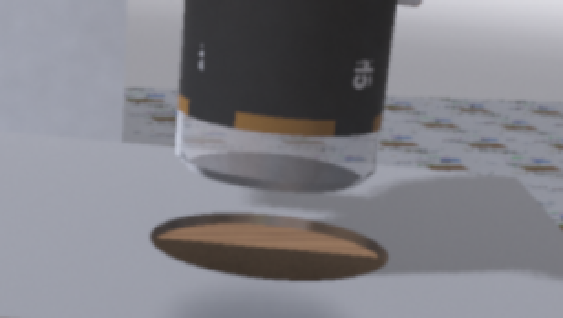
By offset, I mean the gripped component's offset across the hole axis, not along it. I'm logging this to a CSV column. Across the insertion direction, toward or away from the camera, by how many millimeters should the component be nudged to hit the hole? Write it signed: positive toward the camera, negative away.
-1.9

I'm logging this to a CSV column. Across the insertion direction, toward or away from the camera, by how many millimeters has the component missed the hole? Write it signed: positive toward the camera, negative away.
1.9
